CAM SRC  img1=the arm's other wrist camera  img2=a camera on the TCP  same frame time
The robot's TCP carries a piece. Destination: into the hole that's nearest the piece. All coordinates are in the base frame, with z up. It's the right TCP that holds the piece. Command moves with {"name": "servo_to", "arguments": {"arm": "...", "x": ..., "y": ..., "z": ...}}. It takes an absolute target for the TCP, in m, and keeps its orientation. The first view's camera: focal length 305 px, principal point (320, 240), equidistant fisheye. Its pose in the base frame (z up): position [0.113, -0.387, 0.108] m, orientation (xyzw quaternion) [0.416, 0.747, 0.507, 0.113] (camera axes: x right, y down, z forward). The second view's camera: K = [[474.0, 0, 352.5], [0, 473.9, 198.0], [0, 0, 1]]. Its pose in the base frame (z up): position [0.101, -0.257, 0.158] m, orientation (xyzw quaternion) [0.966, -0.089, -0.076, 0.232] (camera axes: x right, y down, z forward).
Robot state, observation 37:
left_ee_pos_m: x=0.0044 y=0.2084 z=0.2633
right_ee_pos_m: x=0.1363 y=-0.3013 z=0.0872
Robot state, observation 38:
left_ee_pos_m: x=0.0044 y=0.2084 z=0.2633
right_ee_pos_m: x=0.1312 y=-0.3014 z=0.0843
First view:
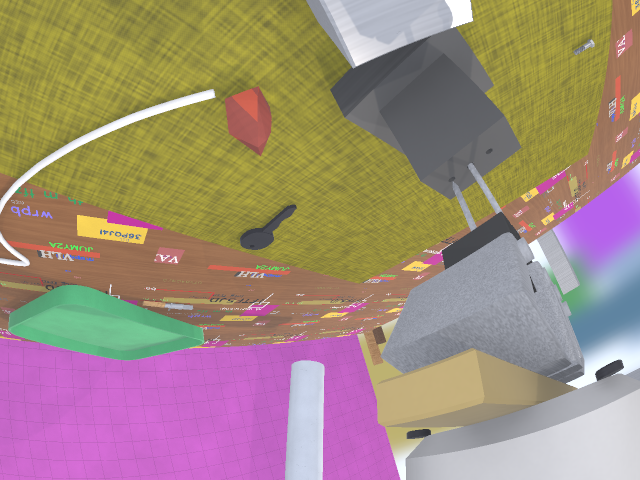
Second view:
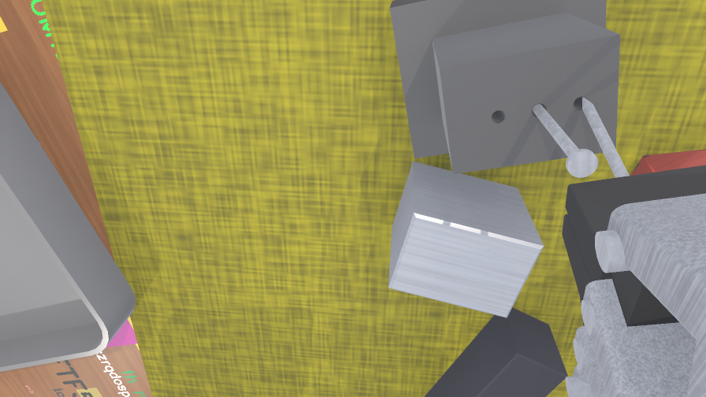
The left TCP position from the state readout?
x=0.0044 y=0.2084 z=0.2633
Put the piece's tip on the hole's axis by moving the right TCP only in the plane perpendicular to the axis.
{"name": "servo_to", "arguments": {"arm": "right", "x": 0.1308, "y": -0.3027, "z": 0.0843}}
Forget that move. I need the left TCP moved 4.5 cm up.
{"name": "servo_to", "arguments": {"arm": "left", "x": 0.0044, "y": 0.2084, "z": 0.3083}}
